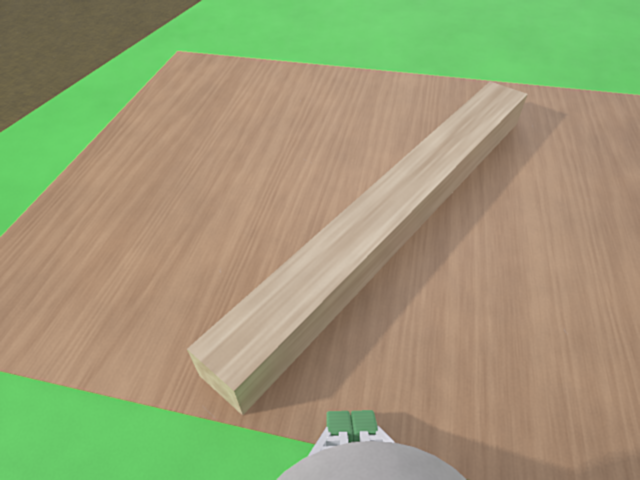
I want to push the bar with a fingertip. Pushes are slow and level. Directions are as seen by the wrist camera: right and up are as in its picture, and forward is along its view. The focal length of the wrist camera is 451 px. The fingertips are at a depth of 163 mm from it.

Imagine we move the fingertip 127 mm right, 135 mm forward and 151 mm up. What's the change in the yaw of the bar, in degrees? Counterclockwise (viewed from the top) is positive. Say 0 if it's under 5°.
0

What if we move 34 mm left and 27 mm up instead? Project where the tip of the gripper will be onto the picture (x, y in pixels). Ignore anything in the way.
(257, 346)

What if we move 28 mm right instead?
(428, 419)

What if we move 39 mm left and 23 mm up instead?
(241, 355)
